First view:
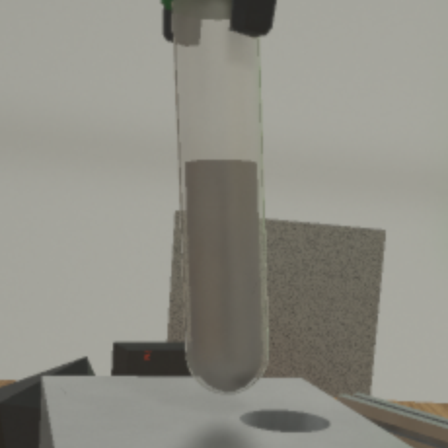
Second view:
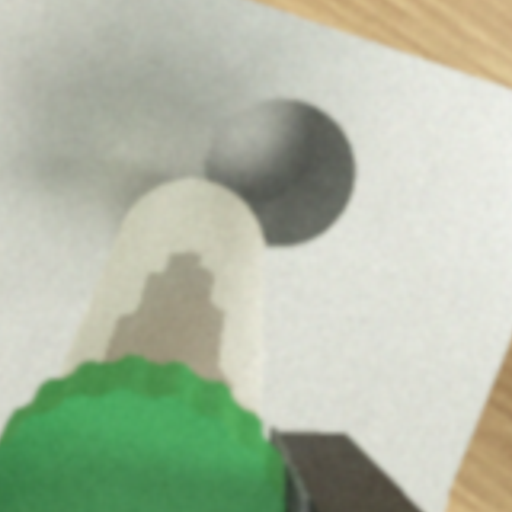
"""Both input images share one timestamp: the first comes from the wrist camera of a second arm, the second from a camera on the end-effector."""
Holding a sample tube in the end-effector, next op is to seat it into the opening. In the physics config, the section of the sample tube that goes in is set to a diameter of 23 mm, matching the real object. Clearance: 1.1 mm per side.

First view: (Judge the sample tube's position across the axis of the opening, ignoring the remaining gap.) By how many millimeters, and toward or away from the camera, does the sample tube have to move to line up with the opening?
6.1 mm toward the camera.
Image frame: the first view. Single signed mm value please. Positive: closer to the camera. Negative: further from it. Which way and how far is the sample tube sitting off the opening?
-6.1
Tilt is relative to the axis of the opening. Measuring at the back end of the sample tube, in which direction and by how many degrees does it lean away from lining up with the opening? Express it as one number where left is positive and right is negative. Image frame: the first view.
+6.0°
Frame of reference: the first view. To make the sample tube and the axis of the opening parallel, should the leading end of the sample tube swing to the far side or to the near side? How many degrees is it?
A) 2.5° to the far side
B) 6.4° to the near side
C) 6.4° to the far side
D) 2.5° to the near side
A
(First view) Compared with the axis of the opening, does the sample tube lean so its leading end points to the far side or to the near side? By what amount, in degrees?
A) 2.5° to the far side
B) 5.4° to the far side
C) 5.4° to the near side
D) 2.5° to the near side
D
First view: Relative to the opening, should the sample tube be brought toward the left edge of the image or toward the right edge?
It should be brought toward the right edge.
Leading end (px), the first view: [229, 393]
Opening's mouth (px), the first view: [285, 420]
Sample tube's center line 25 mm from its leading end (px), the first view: [226, 305]
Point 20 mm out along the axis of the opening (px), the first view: [291, 349]
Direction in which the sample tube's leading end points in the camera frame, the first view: [0.02, 1.00, 0.09]
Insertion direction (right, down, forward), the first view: [-0.09, 0.99, 0.12]
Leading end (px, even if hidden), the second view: [193, 236]
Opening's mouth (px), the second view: [280, 173]
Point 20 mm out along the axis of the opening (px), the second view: [294, 191]
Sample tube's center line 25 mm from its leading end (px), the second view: [185, 275]
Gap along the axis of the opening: 5.3 mm
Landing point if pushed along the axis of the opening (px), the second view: [192, 230]
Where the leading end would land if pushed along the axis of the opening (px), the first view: [227, 411]
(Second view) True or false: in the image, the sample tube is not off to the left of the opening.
False
